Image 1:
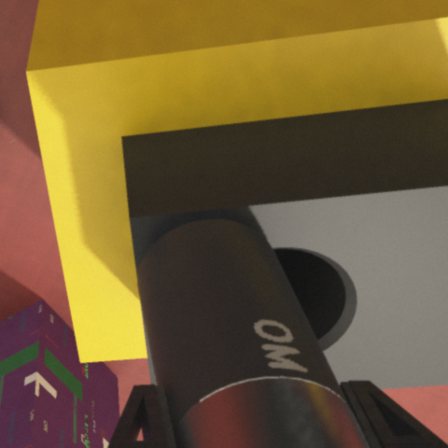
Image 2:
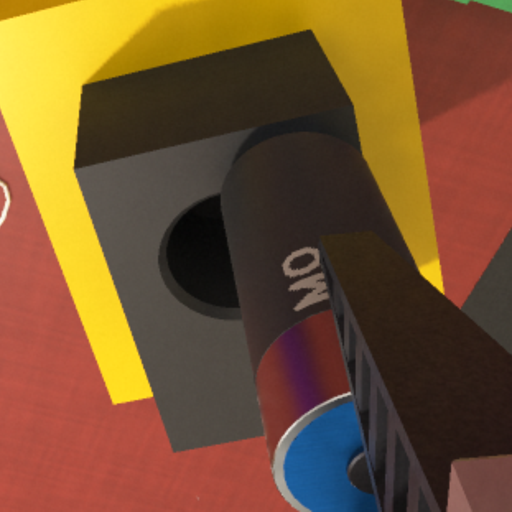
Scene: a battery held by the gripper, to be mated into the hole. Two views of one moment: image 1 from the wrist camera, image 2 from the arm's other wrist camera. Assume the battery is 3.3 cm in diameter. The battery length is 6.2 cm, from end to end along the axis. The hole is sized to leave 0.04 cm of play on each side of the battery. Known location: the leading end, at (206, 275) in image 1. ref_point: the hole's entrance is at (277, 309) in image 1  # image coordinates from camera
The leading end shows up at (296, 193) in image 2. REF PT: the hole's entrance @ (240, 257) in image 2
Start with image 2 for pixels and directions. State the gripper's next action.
Swing the battery's tail end 4° nearer to the camera, pivoting on its leading end. Shift the battery 15.8 mm to the left and 16.6 mm further from the camera. Then guide it straight in.

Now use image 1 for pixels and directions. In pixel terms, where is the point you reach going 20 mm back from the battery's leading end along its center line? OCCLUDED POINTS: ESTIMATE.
(227, 337)

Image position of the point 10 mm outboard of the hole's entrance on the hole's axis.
(287, 338)

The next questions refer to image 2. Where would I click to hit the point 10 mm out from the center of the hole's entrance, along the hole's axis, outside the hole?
(246, 288)

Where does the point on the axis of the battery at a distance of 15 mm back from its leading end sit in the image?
(312, 242)

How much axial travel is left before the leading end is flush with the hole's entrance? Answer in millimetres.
3.7 mm

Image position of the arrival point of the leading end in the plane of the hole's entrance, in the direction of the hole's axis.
(292, 183)

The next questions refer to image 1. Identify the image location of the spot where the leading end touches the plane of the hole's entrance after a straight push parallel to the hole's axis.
(204, 265)
